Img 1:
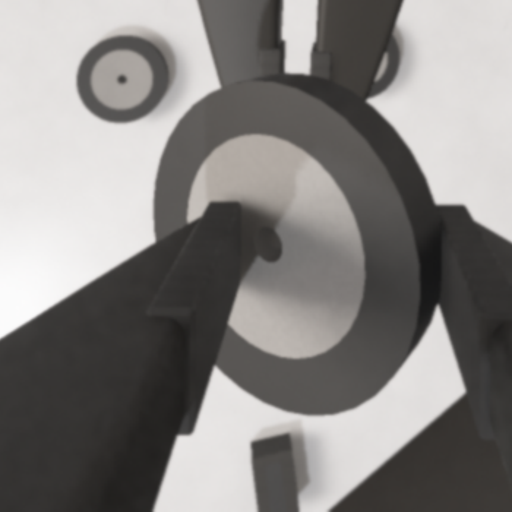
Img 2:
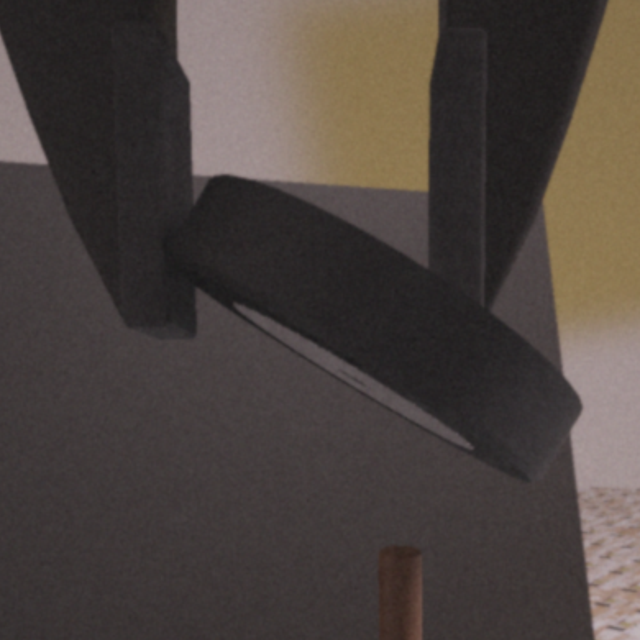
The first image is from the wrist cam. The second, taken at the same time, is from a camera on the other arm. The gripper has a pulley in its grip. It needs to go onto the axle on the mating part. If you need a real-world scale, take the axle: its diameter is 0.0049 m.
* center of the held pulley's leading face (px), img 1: [303, 222]
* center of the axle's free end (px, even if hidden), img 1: [282, 170]
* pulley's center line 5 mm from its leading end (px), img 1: [284, 234]
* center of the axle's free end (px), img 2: [400, 549]
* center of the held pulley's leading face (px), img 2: [355, 379]
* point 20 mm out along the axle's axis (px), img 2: [400, 370]
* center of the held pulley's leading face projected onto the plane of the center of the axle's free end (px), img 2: [356, 543]
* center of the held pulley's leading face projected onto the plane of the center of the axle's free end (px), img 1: [308, 187]

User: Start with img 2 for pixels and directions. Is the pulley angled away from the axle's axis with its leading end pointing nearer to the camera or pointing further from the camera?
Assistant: nearer

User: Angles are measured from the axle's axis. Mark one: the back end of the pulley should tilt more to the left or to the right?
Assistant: left

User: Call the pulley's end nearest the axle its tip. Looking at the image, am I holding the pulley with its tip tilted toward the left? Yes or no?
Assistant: Yes

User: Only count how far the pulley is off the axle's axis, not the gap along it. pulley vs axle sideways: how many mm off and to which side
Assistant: 5.0 mm, left

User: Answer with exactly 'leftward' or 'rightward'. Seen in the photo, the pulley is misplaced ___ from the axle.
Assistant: leftward

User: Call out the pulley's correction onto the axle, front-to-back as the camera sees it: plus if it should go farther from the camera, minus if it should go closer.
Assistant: -3.0 mm

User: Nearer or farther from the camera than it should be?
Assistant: farther

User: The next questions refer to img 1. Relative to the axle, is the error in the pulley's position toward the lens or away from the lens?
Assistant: Away from the lens

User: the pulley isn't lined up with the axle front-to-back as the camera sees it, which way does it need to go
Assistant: forward, toward the camera

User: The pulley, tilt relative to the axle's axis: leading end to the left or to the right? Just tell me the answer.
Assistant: right
